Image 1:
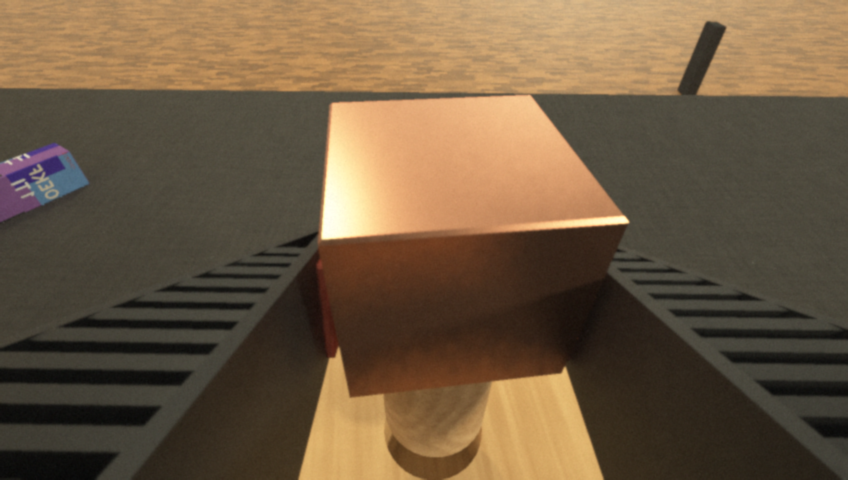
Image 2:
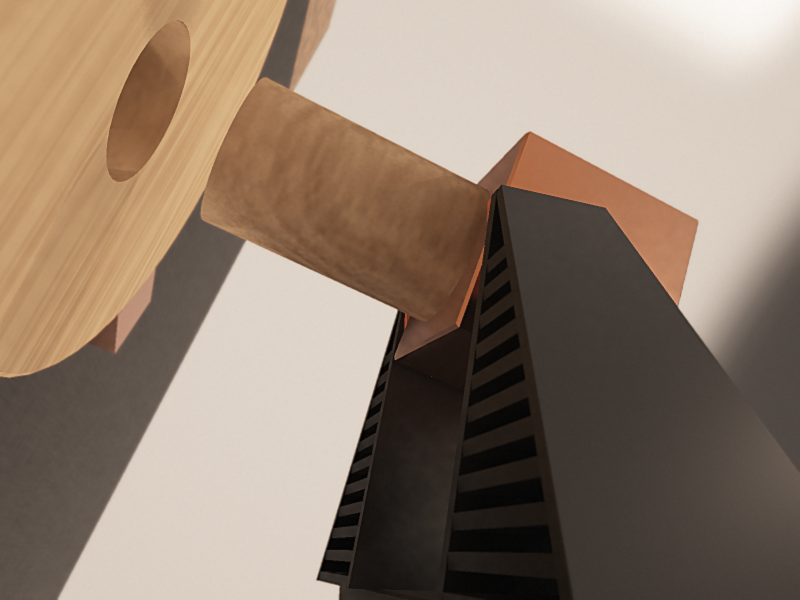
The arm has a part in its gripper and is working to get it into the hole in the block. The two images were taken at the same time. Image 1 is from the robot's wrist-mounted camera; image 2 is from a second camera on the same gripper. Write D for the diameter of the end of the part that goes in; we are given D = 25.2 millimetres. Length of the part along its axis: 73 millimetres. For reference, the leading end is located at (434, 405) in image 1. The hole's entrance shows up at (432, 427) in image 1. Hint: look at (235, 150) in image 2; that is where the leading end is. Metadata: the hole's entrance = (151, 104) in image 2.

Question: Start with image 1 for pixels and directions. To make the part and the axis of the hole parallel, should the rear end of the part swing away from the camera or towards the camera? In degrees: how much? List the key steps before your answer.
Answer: If it were straight, the part would be seen about 27° from end-on
It's seen about 27° from end-on
Its rear end leans 27 - 27 = 0°
Final answer: 0 degrees
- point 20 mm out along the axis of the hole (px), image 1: (434, 391)
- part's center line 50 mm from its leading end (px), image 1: (443, 267)
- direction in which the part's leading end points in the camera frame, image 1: [-0.02, 0.74, 0.67]
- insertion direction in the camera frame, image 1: [-0.01, 0.74, 0.67]
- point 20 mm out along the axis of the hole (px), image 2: (267, 159)
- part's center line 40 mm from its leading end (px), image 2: (452, 255)
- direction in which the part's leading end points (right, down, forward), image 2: [-0.90, -0.42, -0.16]
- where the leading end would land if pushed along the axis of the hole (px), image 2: (148, 108)
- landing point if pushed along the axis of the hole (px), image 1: (433, 430)
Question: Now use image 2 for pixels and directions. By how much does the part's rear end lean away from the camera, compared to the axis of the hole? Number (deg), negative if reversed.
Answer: 0
